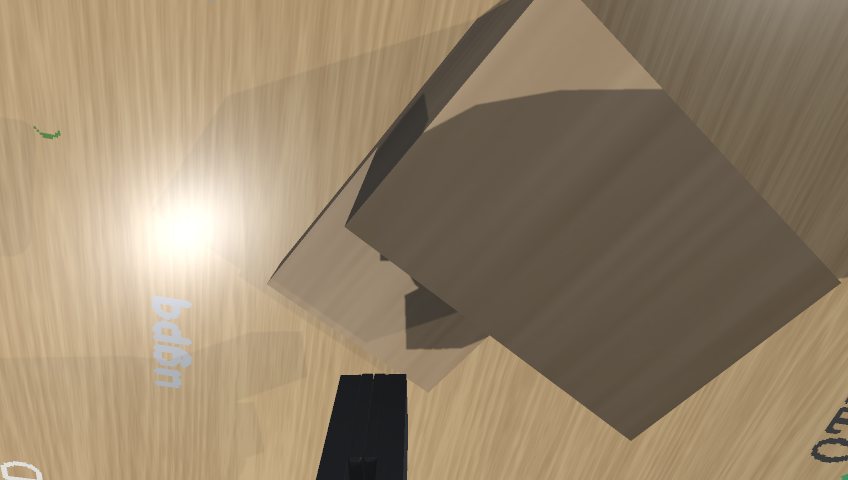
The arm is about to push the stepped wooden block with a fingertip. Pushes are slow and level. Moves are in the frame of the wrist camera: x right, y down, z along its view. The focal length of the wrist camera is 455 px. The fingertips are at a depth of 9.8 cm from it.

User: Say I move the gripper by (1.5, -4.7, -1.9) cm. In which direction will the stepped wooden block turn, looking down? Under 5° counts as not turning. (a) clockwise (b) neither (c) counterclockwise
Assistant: a

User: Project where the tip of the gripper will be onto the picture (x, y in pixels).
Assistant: (450, 168)

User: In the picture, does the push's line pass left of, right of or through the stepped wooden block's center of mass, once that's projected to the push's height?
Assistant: Left of it

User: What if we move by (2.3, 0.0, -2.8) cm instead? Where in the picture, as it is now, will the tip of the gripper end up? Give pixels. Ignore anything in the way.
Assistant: (503, 465)
